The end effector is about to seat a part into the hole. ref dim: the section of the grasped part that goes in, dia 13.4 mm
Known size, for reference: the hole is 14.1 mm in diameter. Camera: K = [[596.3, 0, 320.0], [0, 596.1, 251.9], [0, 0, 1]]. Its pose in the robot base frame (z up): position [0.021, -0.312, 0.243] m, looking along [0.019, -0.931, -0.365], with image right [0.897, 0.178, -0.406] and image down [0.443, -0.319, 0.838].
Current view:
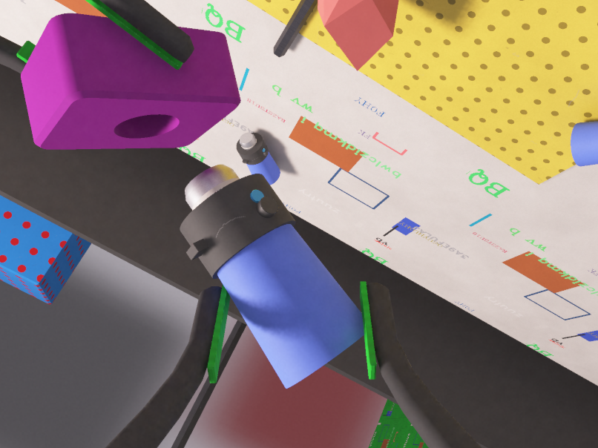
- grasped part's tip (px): (205, 178)
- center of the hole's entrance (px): (147, 126)
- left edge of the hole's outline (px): (114, 132)
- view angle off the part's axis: 73 degrees
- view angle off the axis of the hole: 70 degrees
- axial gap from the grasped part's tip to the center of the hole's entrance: 11 mm
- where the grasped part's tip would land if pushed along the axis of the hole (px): (195, 134)
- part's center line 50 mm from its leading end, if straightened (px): (252, 386)
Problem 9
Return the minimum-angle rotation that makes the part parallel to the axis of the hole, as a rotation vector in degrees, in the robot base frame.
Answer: [2, -20, -7]
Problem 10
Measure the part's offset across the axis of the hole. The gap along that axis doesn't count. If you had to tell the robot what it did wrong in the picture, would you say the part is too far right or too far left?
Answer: I'd say it's too far right.
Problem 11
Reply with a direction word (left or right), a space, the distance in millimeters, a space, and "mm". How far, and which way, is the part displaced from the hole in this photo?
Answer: right 10 mm
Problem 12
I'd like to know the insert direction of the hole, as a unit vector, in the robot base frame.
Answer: [-0.64, 0.19, -0.75]
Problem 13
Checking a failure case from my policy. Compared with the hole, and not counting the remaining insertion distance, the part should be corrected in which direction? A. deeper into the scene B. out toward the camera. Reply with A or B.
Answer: B
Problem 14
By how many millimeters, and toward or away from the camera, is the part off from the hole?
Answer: 11 mm away from the camera.
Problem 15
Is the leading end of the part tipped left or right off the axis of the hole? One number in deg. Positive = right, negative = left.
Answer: -21
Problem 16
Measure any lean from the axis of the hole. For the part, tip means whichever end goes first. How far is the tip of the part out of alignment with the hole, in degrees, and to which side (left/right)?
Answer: 21 degrees, left
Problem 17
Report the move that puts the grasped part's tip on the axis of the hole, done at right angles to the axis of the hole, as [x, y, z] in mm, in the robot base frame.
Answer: [-7.0, 9.8, 8.5]
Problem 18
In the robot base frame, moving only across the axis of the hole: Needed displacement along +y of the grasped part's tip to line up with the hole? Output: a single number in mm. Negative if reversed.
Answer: 10
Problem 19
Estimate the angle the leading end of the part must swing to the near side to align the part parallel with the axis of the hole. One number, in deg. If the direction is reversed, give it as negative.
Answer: 5
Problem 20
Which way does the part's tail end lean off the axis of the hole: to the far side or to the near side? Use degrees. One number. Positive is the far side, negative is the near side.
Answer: -5
